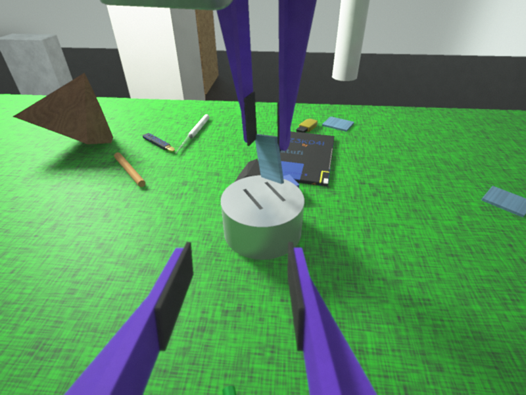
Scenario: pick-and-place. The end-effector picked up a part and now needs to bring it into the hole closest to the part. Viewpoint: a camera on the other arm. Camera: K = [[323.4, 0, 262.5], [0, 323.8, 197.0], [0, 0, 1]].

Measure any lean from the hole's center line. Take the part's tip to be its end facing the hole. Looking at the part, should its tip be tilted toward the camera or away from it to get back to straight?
away
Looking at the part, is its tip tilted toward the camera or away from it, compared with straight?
toward
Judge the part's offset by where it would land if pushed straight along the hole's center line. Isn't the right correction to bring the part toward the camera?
No
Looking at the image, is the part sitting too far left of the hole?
Yes
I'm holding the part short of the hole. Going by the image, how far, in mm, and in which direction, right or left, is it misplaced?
2.3 mm, left
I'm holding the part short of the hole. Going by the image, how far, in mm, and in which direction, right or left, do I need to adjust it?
2.3 mm, right
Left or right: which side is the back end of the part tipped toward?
Left
